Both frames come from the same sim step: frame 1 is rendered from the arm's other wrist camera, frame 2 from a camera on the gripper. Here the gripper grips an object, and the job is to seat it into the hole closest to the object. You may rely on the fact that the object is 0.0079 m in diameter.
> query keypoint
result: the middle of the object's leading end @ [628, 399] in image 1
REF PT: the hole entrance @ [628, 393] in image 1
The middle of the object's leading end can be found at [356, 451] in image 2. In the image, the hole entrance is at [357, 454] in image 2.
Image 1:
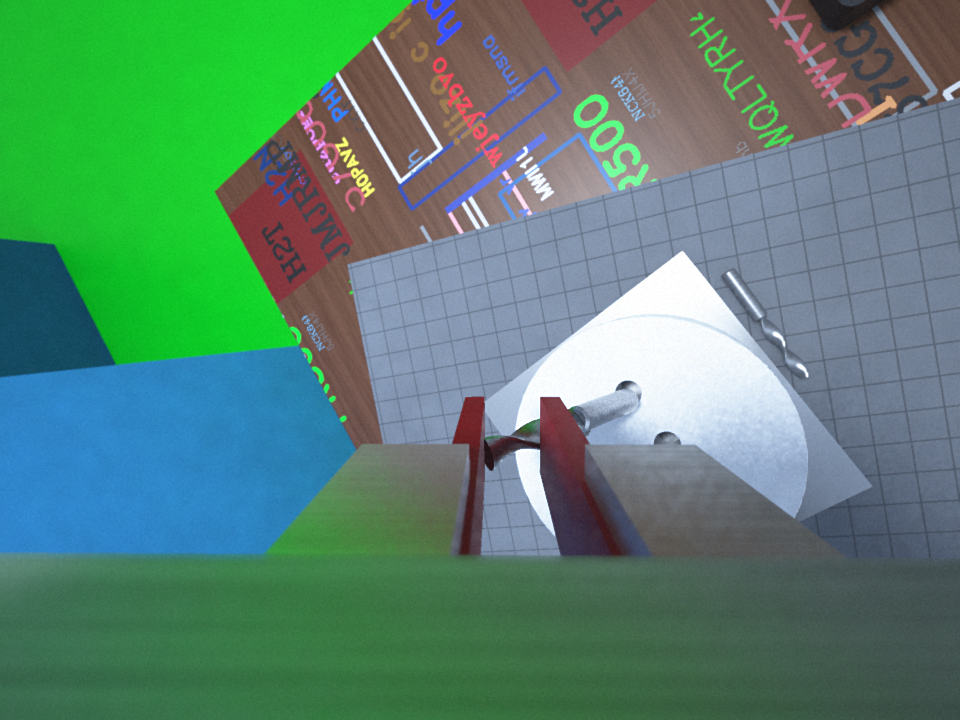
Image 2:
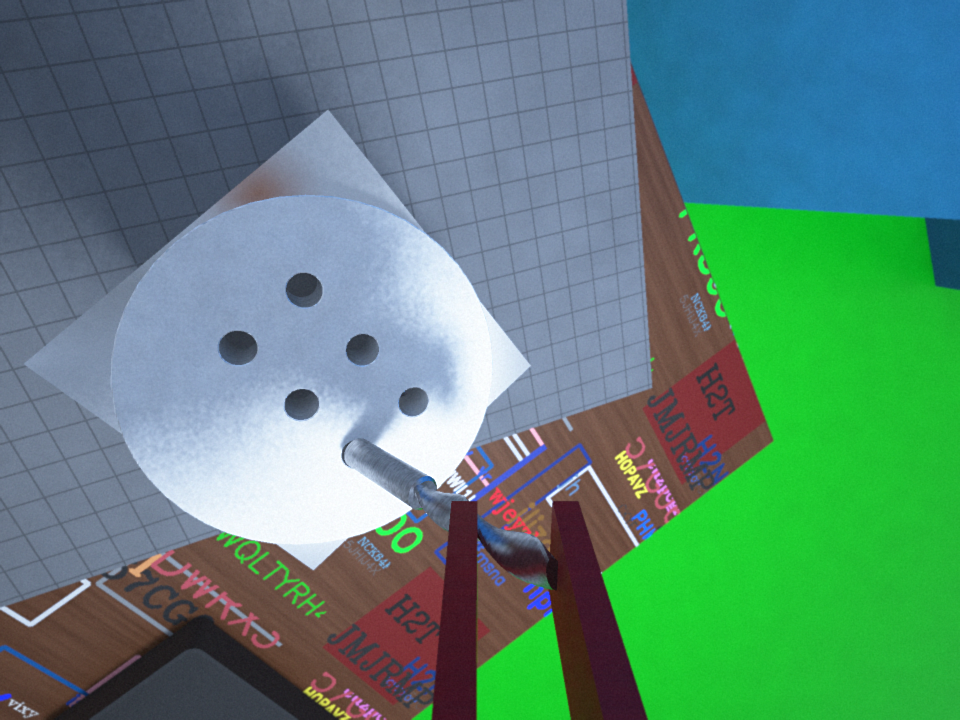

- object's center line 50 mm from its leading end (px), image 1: [533, 436]
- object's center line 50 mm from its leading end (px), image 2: [485, 531]
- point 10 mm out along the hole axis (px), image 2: [363, 471]
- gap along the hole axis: 2 mm
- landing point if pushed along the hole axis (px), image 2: [355, 448]
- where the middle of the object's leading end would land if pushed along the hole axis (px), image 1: [629, 398]

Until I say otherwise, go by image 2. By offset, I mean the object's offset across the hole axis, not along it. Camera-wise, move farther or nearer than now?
Farther

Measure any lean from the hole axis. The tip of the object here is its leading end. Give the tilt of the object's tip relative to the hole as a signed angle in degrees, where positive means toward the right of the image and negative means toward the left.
-21.0°

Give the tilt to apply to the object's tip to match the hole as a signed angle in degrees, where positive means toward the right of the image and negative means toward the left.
+21.0°
